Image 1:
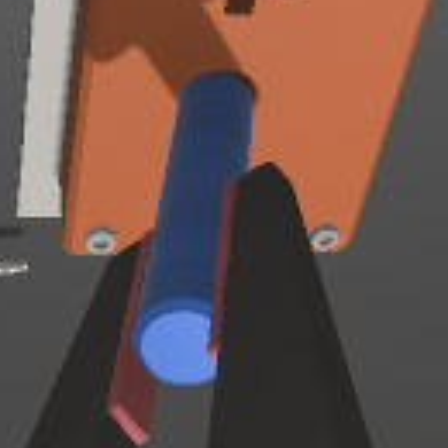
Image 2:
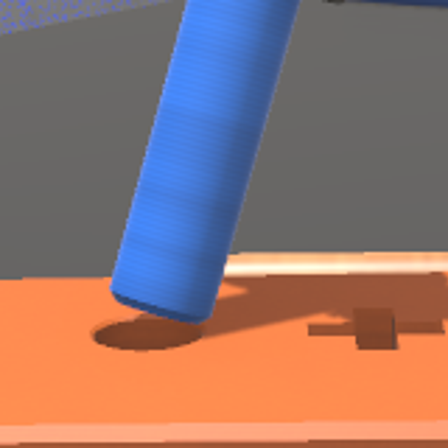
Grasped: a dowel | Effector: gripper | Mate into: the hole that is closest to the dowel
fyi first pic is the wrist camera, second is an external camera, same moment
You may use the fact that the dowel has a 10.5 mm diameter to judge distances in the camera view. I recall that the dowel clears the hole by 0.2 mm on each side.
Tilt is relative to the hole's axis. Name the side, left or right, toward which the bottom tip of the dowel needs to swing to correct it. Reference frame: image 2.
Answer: right
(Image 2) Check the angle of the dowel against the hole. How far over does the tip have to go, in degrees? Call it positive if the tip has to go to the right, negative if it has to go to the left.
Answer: +17°
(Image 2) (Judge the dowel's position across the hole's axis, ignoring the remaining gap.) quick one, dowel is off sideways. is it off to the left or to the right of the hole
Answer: to the right
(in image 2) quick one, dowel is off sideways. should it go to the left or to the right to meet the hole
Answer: to the left
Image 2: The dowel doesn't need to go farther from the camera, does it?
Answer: No, it doesn't.
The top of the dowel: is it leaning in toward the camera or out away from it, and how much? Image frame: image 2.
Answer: Out away from the camera, 13 degrees
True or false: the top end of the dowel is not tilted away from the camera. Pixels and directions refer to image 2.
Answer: False
